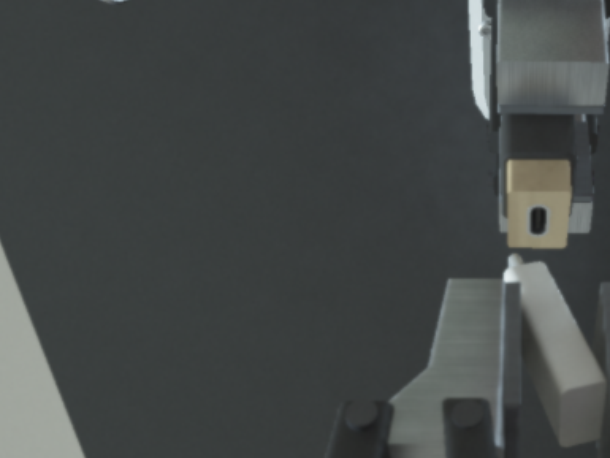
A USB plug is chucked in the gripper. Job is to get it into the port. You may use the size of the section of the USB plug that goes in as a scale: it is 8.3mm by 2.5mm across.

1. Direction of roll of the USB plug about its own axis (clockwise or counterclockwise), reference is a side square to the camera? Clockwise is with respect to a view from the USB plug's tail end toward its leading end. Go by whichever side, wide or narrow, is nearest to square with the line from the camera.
Clockwise
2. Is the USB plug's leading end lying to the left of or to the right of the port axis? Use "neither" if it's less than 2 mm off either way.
Left
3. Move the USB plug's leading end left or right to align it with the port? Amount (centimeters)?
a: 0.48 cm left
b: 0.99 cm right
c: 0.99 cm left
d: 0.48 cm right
d
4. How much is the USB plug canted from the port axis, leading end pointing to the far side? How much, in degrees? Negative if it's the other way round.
18.0
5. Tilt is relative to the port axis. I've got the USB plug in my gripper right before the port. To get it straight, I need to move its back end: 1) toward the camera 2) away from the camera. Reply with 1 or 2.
2
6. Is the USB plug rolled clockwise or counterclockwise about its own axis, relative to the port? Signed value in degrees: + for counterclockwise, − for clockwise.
-1.4
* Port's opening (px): (538, 221)
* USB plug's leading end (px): (514, 270)
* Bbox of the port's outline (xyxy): [529, 206, 546, 234]
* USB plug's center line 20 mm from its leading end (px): (545, 335)
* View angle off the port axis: 51.8 degrees
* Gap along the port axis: 1.12 cm
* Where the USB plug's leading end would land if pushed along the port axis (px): (514, 224)
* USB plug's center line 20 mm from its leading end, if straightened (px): (514, 360)
